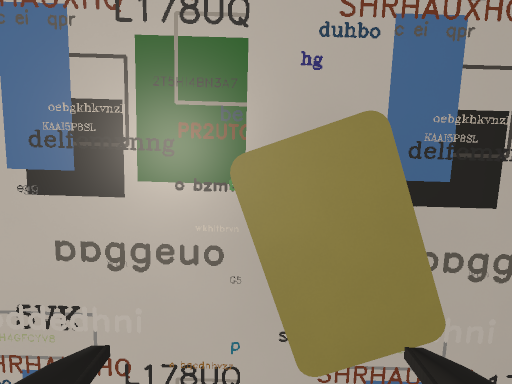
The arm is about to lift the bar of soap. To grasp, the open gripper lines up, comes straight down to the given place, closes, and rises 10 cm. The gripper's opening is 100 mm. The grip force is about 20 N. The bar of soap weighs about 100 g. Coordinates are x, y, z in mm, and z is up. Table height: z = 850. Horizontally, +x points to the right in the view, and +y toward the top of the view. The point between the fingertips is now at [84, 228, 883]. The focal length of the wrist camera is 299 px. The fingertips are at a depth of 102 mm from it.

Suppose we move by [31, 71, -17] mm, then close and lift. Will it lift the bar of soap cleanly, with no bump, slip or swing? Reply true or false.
false

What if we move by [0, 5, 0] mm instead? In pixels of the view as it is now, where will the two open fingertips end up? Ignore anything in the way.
[109, 335] and [404, 337]
